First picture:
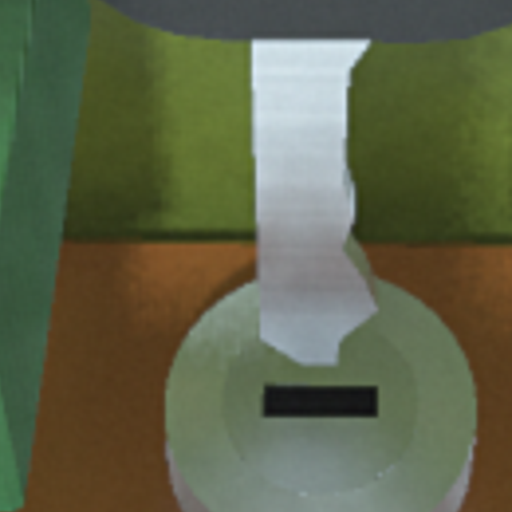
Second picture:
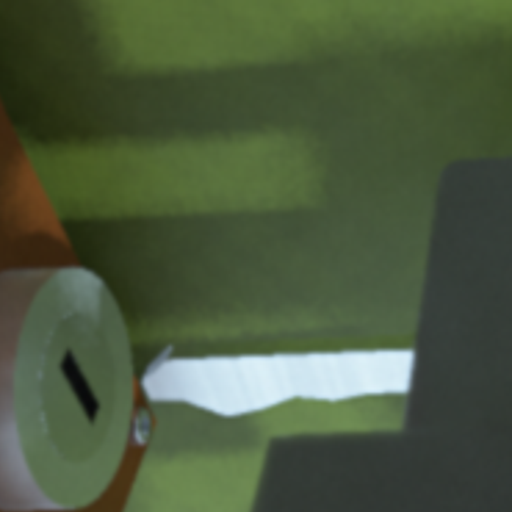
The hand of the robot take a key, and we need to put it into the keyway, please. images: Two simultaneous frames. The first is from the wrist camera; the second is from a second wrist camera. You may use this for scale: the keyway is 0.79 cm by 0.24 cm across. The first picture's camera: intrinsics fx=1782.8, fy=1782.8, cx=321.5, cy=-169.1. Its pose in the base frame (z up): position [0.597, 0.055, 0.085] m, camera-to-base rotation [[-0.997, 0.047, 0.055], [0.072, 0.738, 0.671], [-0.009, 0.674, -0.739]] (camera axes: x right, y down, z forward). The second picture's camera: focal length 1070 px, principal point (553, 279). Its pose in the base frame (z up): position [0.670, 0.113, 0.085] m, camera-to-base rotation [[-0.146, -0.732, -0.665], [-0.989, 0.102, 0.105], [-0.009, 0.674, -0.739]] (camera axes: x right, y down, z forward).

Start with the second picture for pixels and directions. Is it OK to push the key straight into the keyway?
Yes. It's lined up and straight, so guide it straight in.
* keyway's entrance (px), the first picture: (320, 401)
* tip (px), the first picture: (318, 350)
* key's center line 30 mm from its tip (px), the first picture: (321, 53)
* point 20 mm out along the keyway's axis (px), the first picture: (322, 229)
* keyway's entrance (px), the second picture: (79, 386)
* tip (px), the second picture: (149, 382)
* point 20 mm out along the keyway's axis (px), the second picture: (299, 378)
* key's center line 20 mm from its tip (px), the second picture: (371, 374)
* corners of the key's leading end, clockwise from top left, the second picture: (148, 365), (156, 383), (150, 399), (142, 382)
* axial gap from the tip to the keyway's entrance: 6.5 mm
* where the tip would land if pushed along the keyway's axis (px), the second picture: (79, 385)
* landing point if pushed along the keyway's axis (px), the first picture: (317, 401)
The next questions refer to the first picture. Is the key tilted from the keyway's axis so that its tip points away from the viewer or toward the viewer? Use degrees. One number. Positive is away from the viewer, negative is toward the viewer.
0.0
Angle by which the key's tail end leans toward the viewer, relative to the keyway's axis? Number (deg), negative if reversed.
0.0
